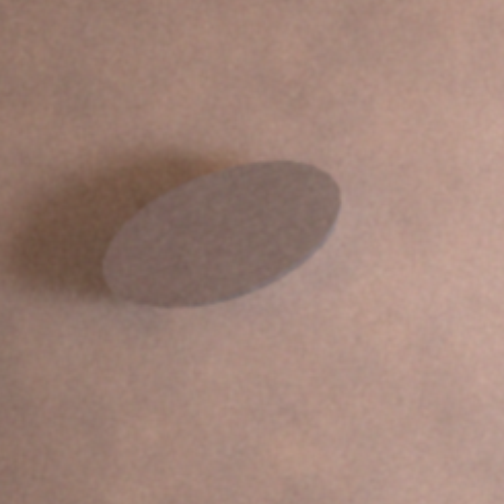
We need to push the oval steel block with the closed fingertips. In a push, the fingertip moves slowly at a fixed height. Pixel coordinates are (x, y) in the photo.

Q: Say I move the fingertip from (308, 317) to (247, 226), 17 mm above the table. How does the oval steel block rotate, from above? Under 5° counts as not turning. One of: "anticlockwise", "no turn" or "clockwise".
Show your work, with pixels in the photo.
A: In the photo, it goes mostly up.
The center of mass is at (226, 236).
The push's line passes right of the center of mass.
Pushing up, right of the center of mass, turns it counterclockwise.
Answer: anticlockwise
